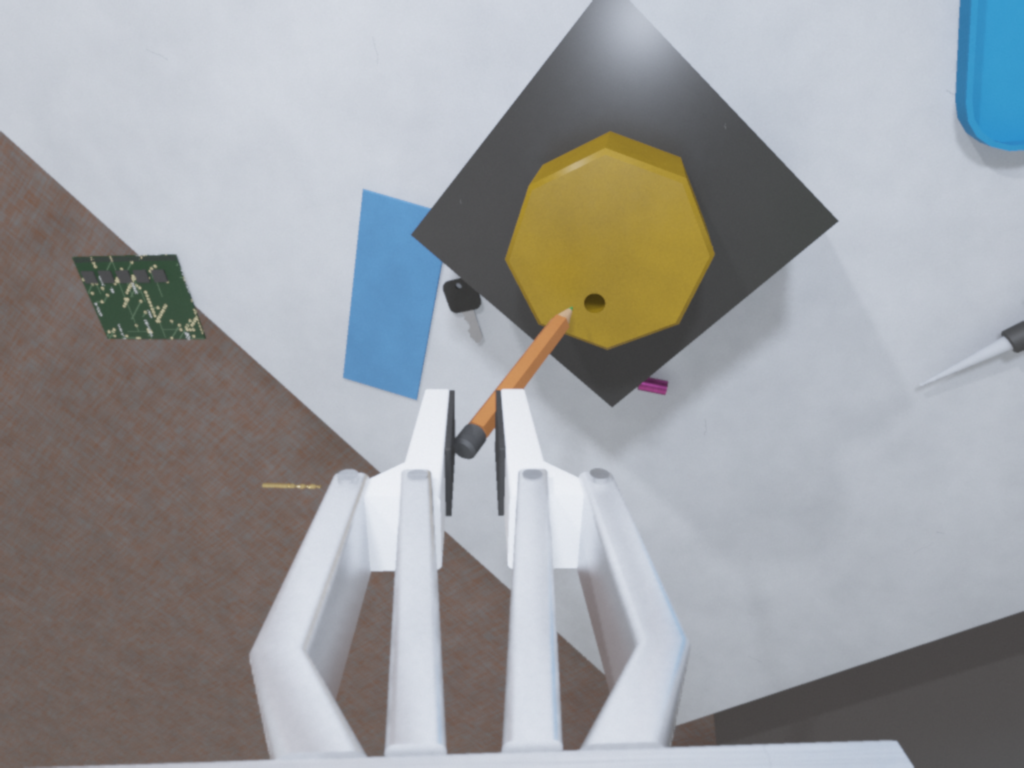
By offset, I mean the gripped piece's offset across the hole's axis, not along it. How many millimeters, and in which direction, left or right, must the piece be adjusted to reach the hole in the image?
8.3 mm, right
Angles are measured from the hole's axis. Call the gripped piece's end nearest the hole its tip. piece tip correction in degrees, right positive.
-13.8
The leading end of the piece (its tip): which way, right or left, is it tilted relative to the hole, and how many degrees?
Right, 13.8°
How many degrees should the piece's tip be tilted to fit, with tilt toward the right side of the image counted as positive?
-13.8°
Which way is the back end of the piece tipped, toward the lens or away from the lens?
Away from the lens
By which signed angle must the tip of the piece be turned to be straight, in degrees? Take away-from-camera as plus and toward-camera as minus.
+8.4°
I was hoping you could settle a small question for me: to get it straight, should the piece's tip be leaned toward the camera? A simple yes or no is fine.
No
